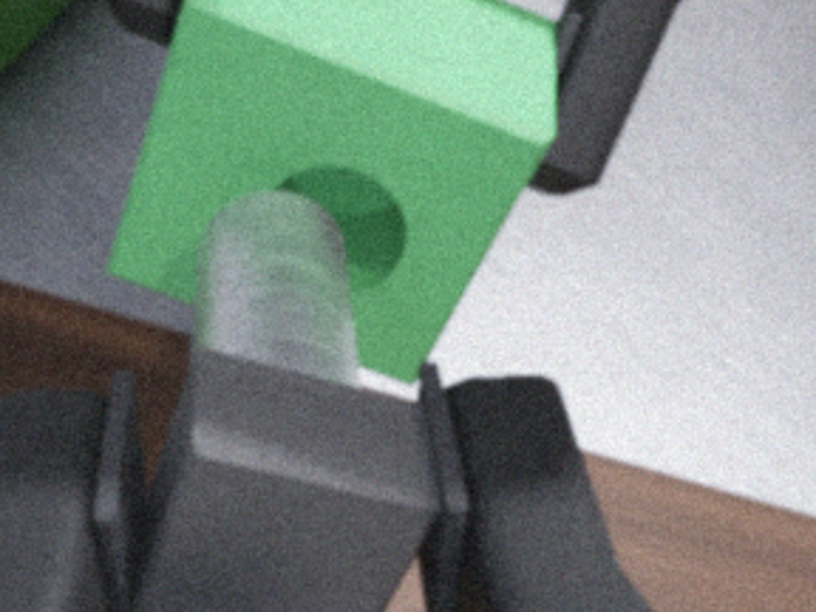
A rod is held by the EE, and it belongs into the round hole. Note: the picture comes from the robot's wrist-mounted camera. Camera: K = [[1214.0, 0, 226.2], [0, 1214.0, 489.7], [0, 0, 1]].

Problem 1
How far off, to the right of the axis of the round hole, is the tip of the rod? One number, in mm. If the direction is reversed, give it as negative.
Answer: -4.5
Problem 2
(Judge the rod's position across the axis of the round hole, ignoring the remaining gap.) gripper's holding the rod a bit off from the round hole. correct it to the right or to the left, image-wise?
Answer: to the right
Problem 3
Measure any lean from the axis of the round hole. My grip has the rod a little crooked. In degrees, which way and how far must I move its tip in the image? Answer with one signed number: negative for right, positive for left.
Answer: -9.7°
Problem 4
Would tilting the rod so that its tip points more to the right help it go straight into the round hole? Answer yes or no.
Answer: yes
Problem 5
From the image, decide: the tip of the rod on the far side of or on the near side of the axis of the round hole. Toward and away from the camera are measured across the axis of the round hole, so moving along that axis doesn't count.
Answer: far side
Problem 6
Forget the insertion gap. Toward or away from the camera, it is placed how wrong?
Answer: Too far away from the camera
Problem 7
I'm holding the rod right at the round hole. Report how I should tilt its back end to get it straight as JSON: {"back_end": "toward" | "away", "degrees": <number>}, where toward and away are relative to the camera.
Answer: {"back_end": "away", "degrees": 4.1}
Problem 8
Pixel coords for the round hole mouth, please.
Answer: (332, 233)
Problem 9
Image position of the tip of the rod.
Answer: (270, 253)
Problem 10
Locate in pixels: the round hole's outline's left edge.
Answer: (261, 213)
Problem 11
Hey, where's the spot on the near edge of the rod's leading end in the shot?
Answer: (284, 196)
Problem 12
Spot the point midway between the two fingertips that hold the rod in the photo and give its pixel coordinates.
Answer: (277, 441)
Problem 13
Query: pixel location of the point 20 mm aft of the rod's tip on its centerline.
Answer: (274, 398)
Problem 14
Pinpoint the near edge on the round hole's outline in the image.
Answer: (351, 168)
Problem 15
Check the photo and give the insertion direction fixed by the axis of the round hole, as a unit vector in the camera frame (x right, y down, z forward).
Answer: [0.19, -0.67, 0.72]
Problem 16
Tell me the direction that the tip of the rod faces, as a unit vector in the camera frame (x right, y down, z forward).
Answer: [0.01, -0.66, 0.75]
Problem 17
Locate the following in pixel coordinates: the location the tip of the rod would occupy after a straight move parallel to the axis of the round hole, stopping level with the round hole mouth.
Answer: (278, 229)
